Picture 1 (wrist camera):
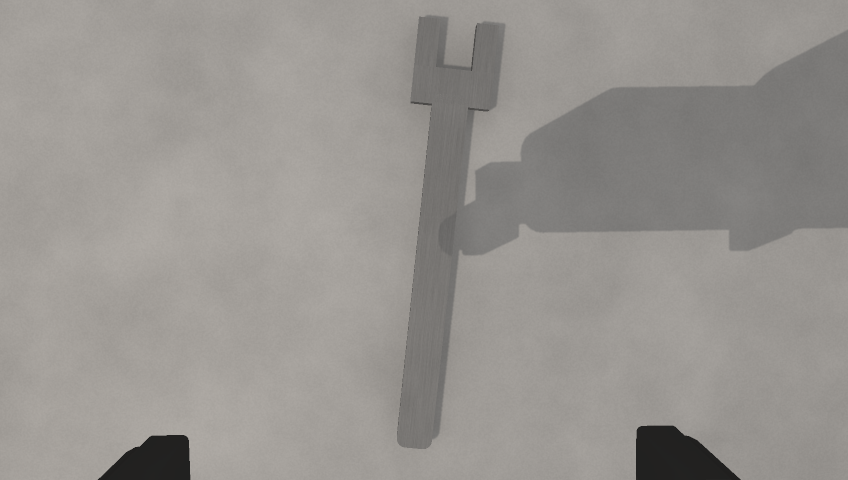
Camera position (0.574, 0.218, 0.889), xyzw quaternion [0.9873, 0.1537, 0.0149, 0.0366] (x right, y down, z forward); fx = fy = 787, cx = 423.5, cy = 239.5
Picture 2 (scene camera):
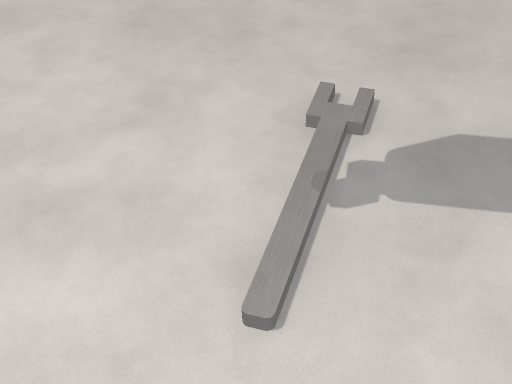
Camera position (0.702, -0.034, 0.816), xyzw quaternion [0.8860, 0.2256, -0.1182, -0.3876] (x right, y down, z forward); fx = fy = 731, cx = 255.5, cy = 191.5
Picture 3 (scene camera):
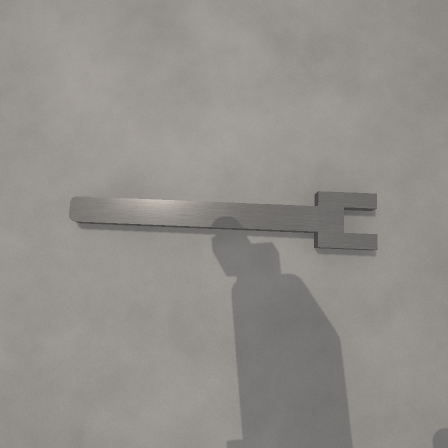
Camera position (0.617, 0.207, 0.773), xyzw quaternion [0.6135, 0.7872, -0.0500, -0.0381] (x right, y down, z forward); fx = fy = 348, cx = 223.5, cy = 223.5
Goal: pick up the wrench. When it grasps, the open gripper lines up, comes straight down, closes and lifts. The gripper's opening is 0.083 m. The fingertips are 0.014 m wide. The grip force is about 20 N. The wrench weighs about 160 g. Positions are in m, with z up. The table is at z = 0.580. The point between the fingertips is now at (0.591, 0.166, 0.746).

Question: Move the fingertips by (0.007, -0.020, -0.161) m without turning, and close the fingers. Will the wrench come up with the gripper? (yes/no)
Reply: yes

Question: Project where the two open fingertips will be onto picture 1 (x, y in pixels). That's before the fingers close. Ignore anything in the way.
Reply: (308, 376) and (519, 372)
